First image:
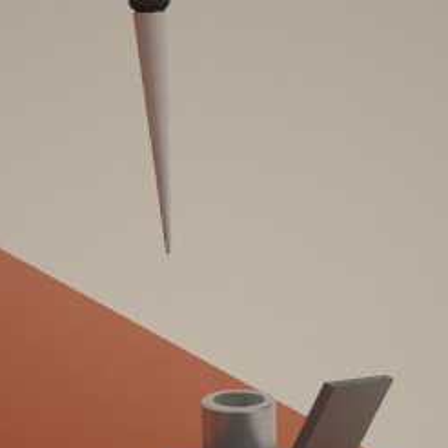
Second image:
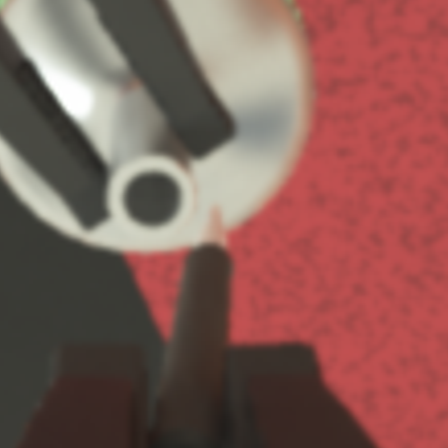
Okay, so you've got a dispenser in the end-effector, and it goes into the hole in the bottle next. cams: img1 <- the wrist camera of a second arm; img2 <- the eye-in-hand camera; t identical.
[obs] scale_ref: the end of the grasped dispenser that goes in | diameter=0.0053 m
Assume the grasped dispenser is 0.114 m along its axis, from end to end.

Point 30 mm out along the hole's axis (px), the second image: [156, 270]
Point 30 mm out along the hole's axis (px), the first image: [237, 237]
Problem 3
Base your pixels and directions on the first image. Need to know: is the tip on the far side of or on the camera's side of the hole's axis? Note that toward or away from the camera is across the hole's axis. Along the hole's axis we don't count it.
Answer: Camera's side
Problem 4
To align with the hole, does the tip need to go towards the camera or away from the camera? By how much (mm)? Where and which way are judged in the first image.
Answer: Away, 2.4 mm
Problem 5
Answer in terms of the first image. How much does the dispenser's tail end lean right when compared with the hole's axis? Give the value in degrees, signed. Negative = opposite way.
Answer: -2
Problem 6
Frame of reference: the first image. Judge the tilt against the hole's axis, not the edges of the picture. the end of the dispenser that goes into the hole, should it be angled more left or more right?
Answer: left
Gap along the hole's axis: 27.8 mm
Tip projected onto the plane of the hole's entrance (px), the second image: [206, 145]
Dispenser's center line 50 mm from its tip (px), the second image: [205, 288]
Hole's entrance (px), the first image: [238, 399]
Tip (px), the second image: [215, 207]
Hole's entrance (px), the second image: [152, 198]
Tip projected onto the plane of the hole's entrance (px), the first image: [174, 404]
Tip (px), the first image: [169, 253]
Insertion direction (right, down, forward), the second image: [0.00, -0.41, 0.91]
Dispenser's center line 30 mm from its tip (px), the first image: [154, 65]
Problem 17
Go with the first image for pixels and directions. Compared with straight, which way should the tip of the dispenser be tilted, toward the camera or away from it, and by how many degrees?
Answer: Toward the camera, 10°
